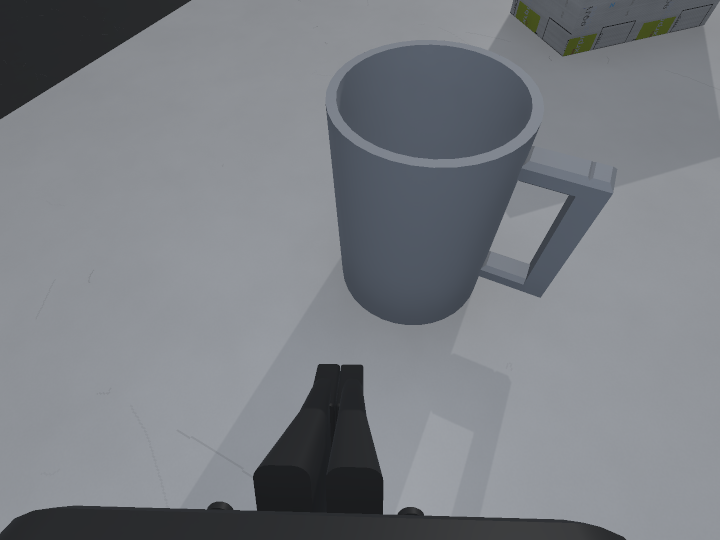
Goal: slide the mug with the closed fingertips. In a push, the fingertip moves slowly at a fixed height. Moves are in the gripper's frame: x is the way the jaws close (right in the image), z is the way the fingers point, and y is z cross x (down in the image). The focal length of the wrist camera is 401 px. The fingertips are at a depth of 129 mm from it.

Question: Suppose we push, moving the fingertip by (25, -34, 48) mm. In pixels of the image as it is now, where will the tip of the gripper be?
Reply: (411, 244)

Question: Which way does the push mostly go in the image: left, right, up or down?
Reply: up

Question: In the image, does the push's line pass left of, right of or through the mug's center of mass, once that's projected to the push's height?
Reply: Through it

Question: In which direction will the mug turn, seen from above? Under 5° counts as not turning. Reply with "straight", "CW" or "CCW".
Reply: straight

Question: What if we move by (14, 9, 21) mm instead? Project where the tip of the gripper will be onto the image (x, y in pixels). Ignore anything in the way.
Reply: (381, 374)

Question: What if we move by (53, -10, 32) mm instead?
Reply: (485, 317)

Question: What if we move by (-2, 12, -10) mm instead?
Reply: (334, 438)

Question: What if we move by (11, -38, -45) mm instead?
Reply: (380, 369)
